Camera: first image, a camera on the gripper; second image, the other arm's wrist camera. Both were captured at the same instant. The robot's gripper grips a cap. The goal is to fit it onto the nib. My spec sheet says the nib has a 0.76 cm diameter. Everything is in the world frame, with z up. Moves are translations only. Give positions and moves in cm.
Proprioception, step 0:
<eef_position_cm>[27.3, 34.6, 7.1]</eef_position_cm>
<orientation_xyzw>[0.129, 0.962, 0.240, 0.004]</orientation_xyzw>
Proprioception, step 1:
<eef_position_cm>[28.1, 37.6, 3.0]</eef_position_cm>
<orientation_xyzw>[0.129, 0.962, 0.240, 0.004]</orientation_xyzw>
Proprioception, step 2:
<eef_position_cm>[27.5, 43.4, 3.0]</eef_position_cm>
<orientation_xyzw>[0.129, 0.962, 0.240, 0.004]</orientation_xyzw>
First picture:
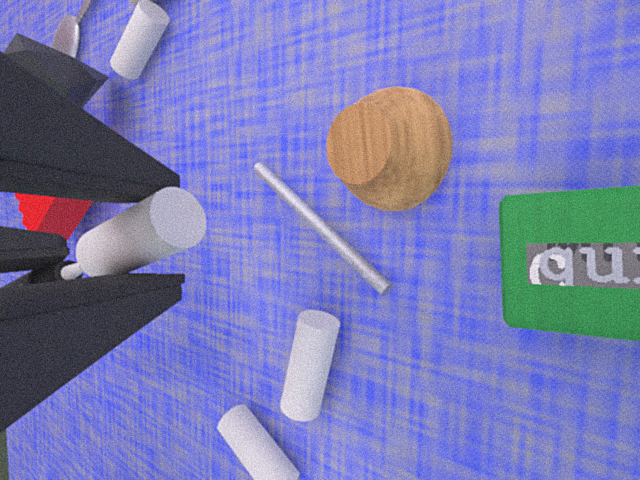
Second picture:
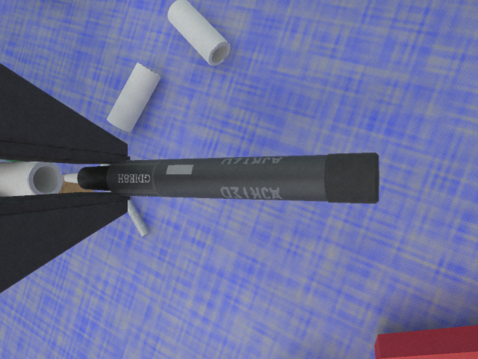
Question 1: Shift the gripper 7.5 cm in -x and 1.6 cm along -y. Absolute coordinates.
[20.0, 41.8, 3.0]
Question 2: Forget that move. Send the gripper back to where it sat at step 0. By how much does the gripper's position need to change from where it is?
[-0.2, -8.8, 4.1]
